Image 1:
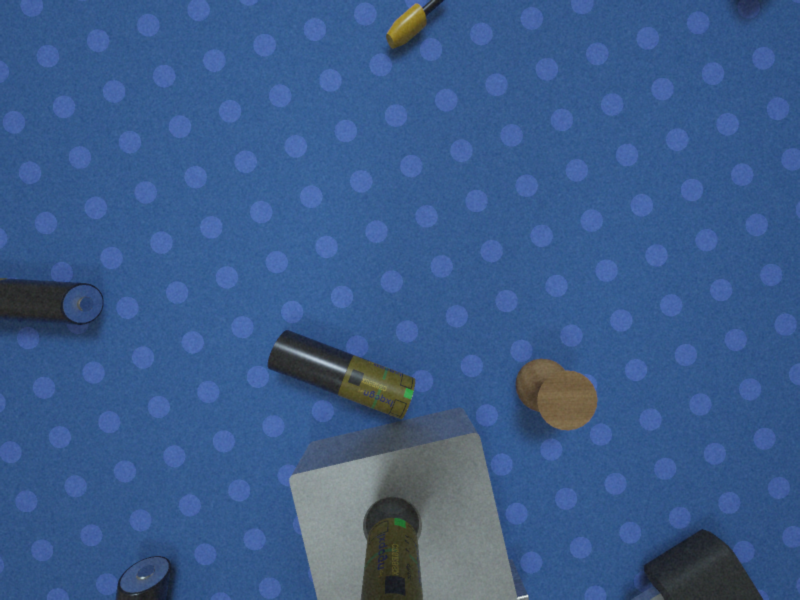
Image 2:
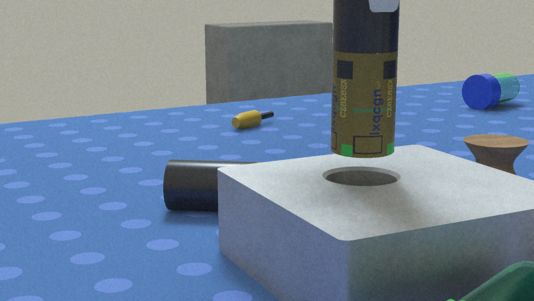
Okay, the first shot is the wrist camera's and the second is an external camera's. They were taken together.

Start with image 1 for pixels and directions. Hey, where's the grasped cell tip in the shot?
(392, 541)

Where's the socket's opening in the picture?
(392, 525)

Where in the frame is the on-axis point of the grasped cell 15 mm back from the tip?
(392, 576)

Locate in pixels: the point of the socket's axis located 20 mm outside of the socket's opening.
(391, 567)

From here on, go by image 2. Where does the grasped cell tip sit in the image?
(362, 151)

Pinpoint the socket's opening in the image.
(361, 175)

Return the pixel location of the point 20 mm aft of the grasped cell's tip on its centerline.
(363, 91)

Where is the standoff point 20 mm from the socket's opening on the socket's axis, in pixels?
(362, 116)

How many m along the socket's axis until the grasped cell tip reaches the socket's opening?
0.0085 m

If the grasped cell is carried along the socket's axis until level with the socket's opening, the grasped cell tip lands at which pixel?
(361, 175)

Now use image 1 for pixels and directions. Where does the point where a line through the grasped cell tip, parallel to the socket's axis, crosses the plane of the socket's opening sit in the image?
(392, 525)

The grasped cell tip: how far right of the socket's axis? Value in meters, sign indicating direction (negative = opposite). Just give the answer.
0.0001

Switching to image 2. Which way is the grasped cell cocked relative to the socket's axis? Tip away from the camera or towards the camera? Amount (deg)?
1.0° away
